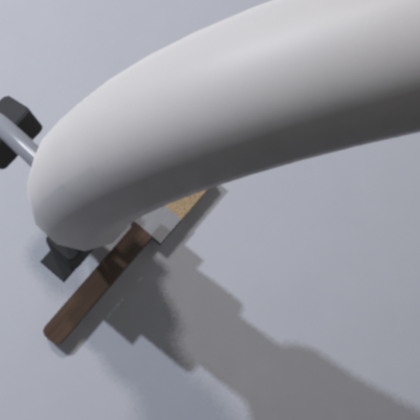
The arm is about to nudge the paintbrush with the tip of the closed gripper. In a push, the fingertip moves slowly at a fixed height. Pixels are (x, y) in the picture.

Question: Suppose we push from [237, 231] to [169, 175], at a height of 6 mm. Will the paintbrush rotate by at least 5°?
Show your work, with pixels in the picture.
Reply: In the picture, it goes mostly left.
The center of mass is at [137, 238].
The push's line passes above the center of mass.
Pushing left, above the center of mass, turns it counterclockwise.
Answer: Yes.
